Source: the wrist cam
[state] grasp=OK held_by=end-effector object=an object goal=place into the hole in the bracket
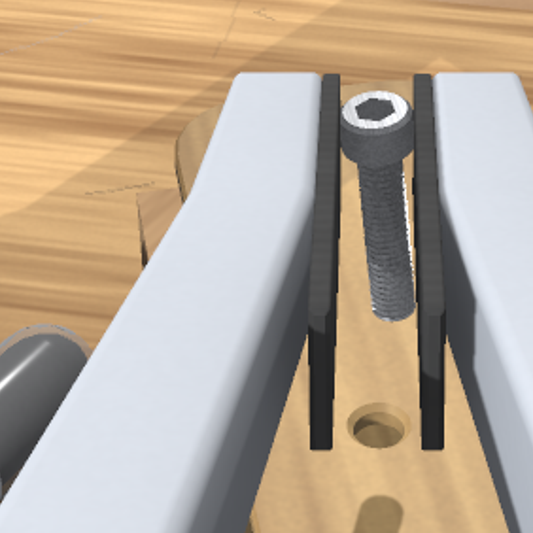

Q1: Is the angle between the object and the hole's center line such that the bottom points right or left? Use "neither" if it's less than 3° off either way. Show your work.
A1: Bottom at x=393, y=308
20 mm back along its center line: x=376, y=123
If it were straight, that would be at x=395, y=123
The difference has a component of 18.8 px left
At about 12.03 px/mm, that's 18.8 / 12.03 = 1.6 mm
Its top leans asin(1.6 / 20) = 5° that way, so its bottom points right
Answer: Right
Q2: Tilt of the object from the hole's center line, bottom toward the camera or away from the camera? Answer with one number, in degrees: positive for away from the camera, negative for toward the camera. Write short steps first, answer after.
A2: If it were straight, the object would be seen about 49° from end-on
It's seen about 50° from end-on
Its top leans 50 - 49 = 1° away from the camera, so its bottom points toward the camera
Answer: -1
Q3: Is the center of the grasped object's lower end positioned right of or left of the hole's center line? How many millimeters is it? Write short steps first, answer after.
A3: Bottom at x=393, y=308, hole at x=379, y=425
Gap along the axis ≈ 14.0 mm
Pushed straight in, it lands at x=393, y=424
Its miss has a component of 14.3 px right
Scale that way ≈ 10.84 px/mm
Offset = 14.3 / 10.84 = 1.3 mm
Answer: 1.3 mm right
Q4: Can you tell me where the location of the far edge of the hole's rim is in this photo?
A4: x=379, y=407
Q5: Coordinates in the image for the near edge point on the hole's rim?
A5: x=378, y=443
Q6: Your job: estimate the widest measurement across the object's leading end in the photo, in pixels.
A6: 45
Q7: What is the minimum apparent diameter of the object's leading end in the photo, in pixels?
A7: 29
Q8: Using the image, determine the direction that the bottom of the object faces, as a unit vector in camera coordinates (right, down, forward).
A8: [0.08, 0.85, 0.52]
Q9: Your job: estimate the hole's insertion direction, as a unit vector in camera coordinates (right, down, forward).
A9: [0.00, 0.85, 0.53]
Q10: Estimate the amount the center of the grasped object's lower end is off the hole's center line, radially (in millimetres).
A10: 1.3
